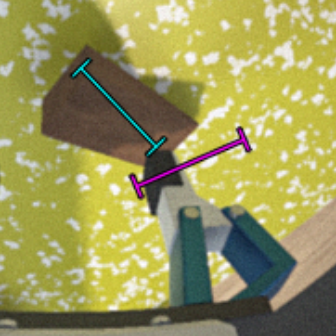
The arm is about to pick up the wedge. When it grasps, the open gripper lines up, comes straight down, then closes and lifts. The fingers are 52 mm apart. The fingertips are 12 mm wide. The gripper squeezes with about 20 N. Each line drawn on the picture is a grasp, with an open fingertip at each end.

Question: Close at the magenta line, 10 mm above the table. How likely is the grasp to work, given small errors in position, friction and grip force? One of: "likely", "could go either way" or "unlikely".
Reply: unlikely
